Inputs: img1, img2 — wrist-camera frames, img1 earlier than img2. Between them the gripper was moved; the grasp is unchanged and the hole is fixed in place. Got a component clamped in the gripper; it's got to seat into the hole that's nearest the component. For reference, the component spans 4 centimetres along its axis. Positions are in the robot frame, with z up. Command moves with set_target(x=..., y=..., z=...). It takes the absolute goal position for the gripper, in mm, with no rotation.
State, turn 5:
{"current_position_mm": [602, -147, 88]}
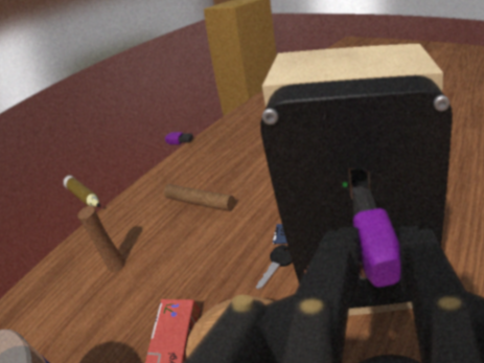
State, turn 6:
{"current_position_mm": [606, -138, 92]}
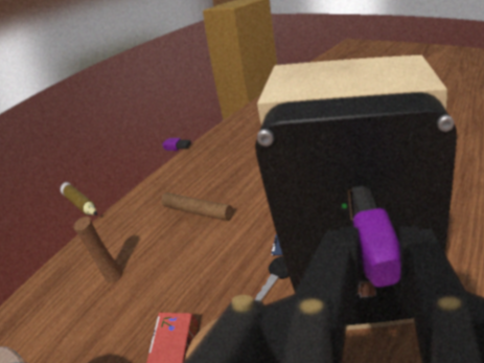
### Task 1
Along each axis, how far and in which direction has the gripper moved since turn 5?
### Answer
[4, 9, 4]
